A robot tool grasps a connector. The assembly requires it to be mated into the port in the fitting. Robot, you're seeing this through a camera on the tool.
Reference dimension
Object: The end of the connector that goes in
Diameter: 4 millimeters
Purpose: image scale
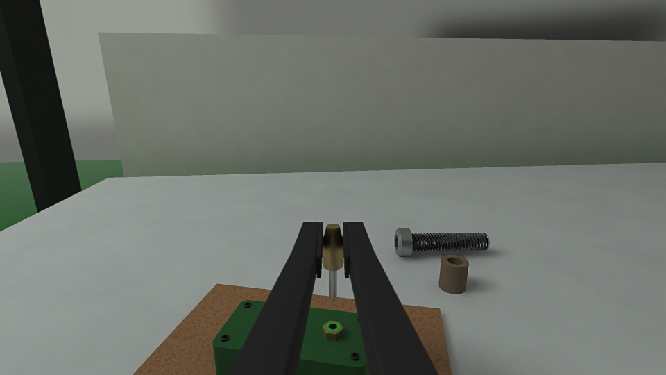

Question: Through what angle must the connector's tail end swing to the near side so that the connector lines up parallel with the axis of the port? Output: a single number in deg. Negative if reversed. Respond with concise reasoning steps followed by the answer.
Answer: If it were straight, the connector would be seen about 55° from end-on
It's seen about 55° from end-on
Its tail end leans 55 - 55 = 0°
Final answer: 0
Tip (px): [332, 298]
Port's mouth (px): [332, 326]
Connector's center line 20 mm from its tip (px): [332, 261]
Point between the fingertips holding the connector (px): [332, 231]
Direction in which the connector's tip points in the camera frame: [0.00, 0.96, 0.29]
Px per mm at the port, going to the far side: 1.4
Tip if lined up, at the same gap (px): [332, 298]
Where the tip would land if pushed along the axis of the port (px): [332, 326]
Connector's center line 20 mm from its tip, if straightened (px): [332, 261]
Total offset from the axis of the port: 0.0 mm
